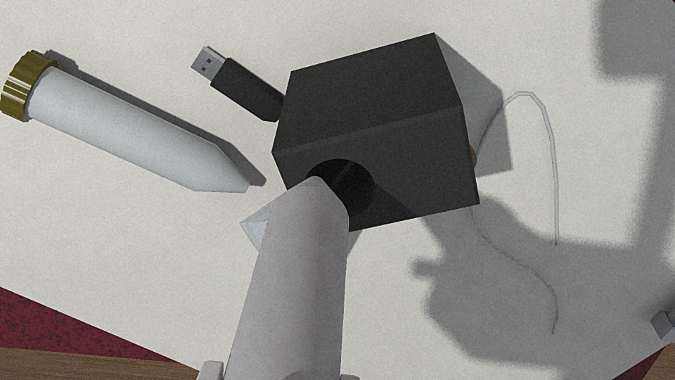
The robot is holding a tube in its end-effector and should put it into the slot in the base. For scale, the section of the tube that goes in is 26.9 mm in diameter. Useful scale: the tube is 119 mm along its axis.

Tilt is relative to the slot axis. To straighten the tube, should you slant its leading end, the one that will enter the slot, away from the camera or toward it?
toward

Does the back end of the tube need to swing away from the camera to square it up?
Yes

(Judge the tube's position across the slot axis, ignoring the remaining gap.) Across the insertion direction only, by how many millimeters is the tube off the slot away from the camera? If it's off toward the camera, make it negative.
-5.3 mm

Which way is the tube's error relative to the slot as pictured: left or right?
Left

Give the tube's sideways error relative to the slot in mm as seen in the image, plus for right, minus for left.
-9.3 mm

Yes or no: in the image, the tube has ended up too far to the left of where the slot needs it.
Yes

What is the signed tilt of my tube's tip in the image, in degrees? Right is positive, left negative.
2°

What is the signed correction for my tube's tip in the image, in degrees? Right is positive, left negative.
-2°

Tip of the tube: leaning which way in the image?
Right
